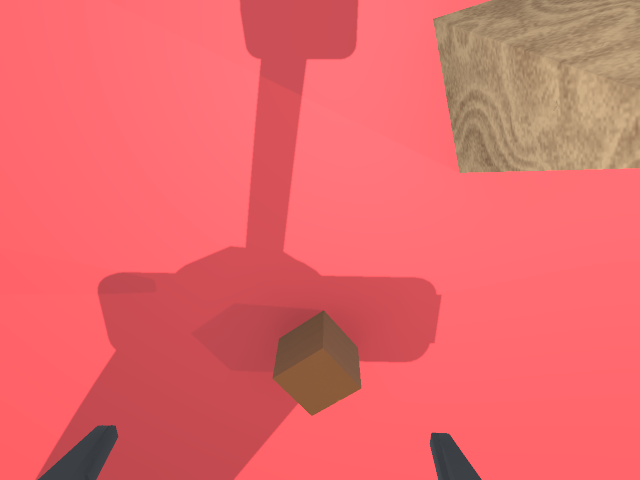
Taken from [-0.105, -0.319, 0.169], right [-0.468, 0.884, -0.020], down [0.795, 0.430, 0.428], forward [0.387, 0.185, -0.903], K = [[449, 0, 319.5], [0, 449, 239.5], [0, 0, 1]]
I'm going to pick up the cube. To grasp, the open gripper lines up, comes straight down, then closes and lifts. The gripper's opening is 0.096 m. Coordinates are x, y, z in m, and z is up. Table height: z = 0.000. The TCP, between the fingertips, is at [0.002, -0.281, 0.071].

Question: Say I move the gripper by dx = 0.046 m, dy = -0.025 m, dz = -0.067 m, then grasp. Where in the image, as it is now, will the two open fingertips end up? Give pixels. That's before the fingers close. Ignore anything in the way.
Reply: [98, 358] and [301, 362]

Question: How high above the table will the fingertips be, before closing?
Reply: 0.004 m

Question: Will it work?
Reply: No
